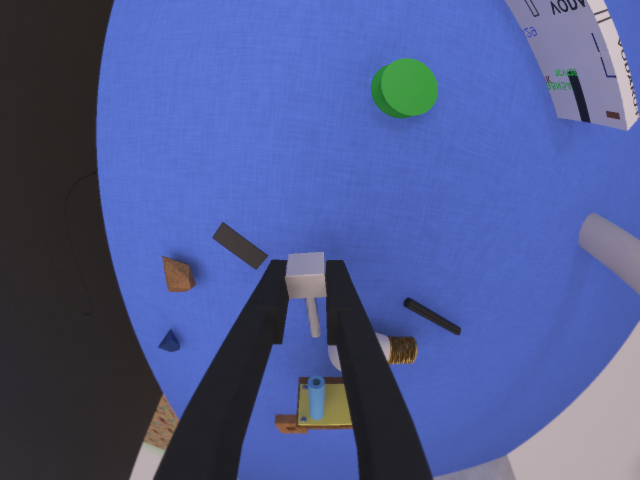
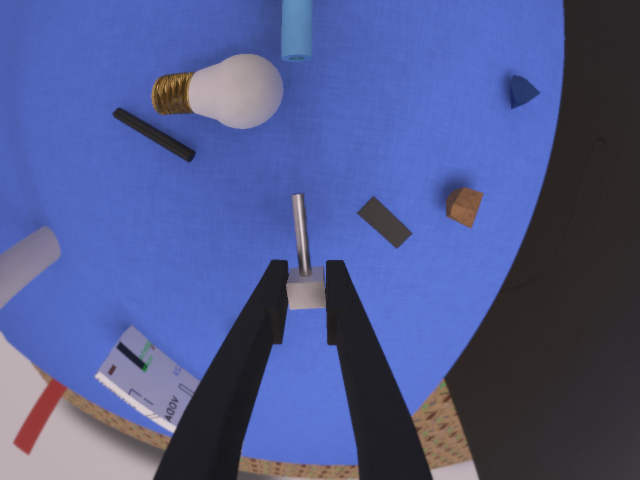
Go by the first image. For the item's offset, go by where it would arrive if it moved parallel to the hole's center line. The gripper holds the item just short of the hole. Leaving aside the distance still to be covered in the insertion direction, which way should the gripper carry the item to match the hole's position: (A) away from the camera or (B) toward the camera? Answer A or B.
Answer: A
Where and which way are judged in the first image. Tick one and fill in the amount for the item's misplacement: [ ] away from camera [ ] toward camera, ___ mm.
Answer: Toward camera, 3.8 mm
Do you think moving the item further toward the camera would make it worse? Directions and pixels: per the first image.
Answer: Yes
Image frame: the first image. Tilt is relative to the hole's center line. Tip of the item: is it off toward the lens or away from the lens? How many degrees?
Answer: Away from the lens, 6°
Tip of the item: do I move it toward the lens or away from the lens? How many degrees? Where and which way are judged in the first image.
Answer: Toward the lens, 6°
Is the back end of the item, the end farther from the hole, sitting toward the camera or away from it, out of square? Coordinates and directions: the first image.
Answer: Toward the camera
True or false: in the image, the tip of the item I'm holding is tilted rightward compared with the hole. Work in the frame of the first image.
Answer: True
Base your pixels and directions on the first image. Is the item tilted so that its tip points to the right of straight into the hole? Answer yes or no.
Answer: yes
